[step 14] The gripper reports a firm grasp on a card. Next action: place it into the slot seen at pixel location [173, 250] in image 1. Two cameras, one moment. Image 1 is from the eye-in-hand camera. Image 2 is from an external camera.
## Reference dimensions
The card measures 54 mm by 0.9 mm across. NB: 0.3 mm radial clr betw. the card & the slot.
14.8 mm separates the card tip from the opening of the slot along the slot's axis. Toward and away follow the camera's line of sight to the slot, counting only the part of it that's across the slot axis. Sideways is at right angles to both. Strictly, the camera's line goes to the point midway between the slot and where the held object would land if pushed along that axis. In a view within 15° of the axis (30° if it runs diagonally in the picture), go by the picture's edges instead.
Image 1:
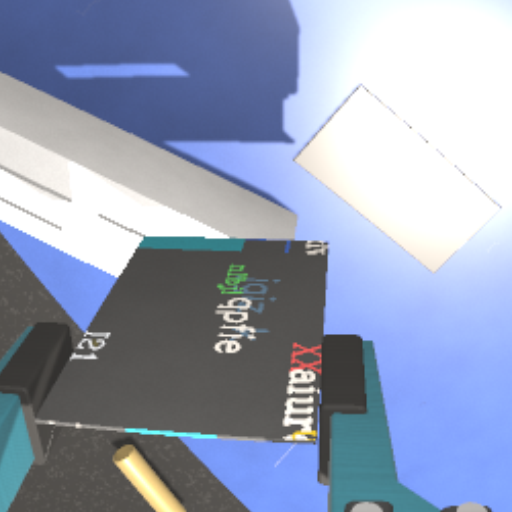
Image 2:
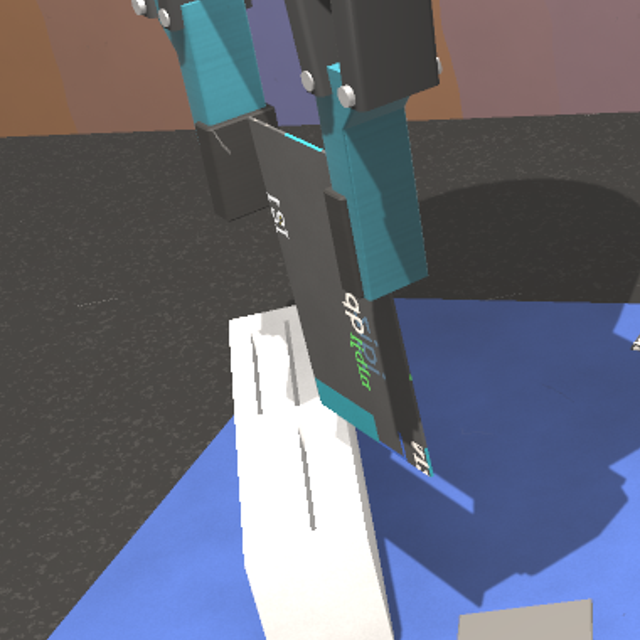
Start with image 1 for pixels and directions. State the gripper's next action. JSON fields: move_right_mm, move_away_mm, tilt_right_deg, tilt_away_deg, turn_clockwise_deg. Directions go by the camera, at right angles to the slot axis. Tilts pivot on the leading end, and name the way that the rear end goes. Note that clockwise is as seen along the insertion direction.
{"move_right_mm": -15.8, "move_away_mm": 19.9, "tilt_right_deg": 0, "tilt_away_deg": 0, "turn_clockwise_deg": 26}

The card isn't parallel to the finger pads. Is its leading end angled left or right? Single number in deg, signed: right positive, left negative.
1
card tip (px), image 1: (235, 239)
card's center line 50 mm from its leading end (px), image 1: (203, 330)
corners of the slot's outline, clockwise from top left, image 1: (100, 213), (248, 284), (246, 287), (98, 217)
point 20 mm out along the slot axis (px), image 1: (158, 279)
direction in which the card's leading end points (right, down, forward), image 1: [0.05, -0.46, 0.89]
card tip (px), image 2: (375, 439)
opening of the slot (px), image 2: (306, 473)
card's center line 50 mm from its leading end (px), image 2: (334, 272)
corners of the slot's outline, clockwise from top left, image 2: (297, 424), (302, 423), (316, 527), (310, 529)
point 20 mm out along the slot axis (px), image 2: (289, 412)
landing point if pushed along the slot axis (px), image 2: (386, 485)
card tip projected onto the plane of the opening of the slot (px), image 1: (242, 219)

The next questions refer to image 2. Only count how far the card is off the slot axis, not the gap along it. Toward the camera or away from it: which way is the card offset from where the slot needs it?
Toward

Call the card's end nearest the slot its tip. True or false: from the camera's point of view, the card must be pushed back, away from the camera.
True
